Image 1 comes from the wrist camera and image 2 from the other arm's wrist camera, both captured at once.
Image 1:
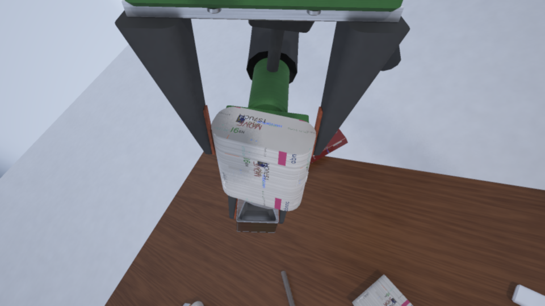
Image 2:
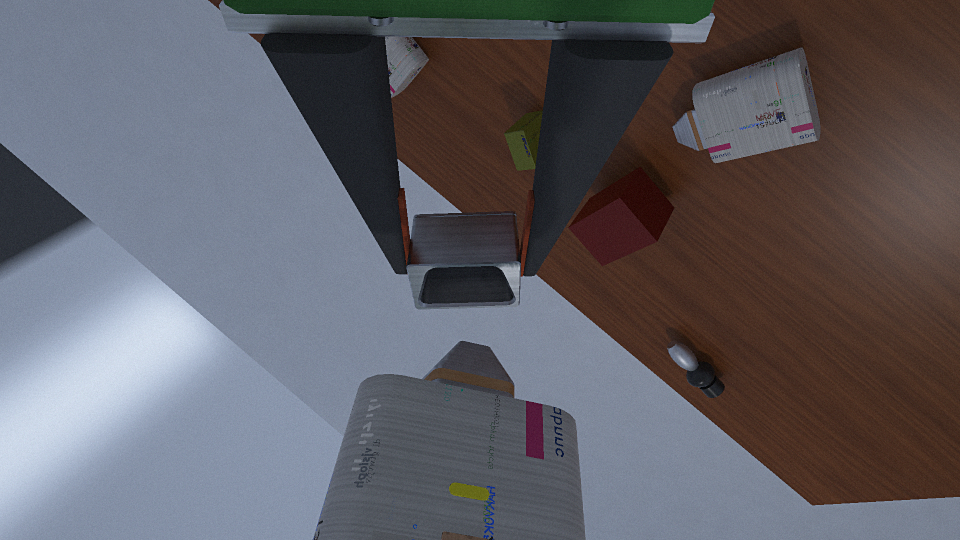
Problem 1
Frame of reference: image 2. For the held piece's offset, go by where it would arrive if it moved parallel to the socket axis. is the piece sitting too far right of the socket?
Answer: yes
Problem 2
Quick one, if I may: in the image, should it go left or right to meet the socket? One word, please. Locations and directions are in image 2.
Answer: left
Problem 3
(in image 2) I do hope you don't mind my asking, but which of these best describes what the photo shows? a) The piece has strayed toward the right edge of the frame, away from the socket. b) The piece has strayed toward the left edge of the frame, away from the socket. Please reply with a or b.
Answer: a
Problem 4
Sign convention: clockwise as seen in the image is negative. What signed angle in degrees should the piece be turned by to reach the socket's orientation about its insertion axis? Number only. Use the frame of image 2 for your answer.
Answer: 16
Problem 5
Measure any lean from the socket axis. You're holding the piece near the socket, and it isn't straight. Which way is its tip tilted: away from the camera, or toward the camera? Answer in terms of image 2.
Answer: away
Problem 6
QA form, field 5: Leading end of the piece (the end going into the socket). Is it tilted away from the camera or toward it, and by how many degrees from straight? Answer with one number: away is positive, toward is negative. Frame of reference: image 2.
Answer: 3°
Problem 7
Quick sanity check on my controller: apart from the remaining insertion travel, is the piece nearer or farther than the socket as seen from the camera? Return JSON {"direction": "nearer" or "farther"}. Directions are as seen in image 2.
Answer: {"direction": "farther"}
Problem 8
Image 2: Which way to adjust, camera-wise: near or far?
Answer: Near.
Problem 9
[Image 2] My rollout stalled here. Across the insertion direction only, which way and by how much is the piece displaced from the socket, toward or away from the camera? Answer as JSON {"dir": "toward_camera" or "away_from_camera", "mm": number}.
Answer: {"dir": "away_from_camera", "mm": 3.8}
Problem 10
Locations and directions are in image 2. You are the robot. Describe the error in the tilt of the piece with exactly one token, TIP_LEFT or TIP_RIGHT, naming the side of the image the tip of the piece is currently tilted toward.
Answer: TIP_RIGHT
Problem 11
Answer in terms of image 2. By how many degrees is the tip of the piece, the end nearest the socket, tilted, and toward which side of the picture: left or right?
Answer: 5° to the right
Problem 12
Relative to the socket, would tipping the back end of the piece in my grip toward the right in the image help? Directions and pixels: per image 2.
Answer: Yes
